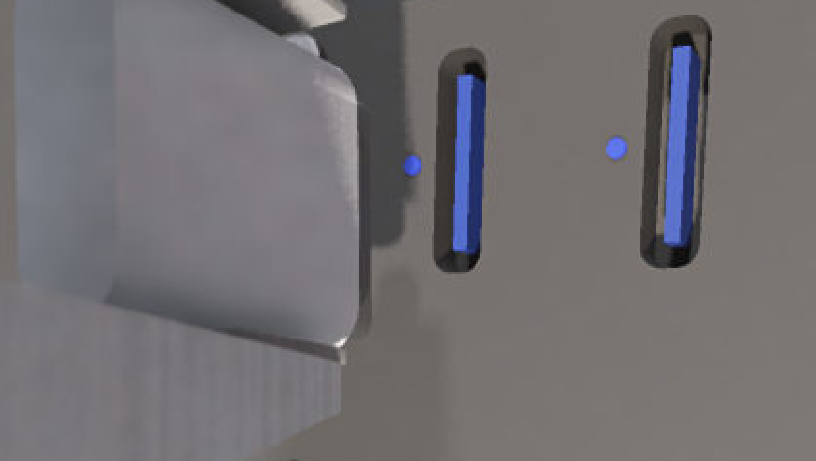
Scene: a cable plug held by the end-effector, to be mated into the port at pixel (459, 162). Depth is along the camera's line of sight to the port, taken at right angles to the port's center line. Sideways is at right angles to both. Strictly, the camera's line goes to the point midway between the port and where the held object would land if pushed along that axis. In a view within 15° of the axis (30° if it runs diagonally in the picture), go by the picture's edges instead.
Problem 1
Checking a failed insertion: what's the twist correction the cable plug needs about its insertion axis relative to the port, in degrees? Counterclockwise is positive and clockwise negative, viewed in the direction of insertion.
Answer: -4.0°
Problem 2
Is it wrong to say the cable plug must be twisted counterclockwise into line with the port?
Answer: Yes
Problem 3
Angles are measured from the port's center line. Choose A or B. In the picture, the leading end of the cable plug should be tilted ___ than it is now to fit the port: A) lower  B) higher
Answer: B
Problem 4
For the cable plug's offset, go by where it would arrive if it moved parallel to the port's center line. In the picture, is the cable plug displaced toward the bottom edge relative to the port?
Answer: Yes
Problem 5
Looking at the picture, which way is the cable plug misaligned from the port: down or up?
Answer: Down
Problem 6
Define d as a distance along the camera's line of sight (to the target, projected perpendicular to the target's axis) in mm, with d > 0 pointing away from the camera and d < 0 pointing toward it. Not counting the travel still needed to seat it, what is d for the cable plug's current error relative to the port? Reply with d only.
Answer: 1.7
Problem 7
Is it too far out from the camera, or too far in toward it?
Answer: Too far out from the camera, 1.7 mm.
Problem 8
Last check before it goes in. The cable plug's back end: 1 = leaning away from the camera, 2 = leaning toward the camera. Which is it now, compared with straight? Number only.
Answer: 1
